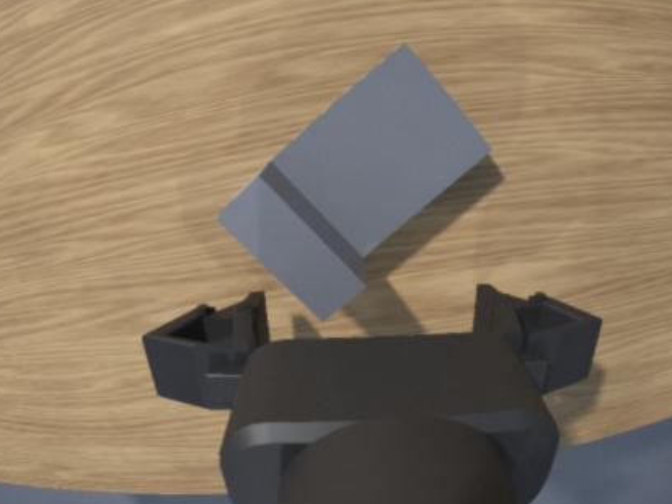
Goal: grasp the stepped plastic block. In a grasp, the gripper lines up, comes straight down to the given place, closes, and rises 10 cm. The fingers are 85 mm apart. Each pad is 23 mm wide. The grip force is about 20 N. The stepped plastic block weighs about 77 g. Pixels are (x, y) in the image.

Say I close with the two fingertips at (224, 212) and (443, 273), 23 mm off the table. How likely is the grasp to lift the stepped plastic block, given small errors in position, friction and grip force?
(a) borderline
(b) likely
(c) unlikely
a
